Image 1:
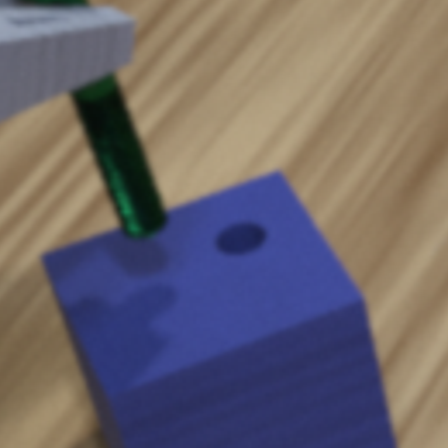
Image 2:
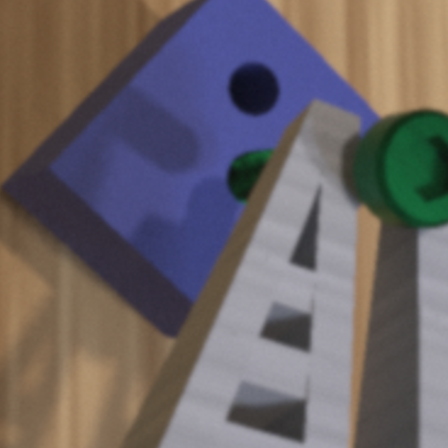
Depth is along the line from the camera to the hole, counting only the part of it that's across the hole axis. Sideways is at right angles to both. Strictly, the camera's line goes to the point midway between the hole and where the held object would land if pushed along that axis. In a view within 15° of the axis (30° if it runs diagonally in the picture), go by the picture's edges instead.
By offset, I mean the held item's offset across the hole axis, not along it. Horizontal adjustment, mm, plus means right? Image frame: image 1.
10.7 mm

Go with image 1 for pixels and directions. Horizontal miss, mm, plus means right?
-10.7 mm

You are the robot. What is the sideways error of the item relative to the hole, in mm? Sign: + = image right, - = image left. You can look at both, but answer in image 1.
-10.7 mm

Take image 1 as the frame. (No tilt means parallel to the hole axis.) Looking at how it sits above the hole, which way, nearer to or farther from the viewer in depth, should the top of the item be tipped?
Away from the viewer

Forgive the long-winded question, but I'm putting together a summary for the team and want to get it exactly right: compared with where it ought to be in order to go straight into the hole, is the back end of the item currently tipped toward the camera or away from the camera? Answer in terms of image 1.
Toward

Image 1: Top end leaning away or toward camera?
toward

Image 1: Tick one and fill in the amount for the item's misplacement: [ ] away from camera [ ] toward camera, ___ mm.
Toward camera, 6.0 mm

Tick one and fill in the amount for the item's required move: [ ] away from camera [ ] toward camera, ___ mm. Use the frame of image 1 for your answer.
Away from camera, 6.0 mm

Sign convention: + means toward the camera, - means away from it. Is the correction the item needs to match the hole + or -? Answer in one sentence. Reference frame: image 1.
The correction is -.

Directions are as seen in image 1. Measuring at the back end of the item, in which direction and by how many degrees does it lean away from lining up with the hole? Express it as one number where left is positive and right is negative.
+3°
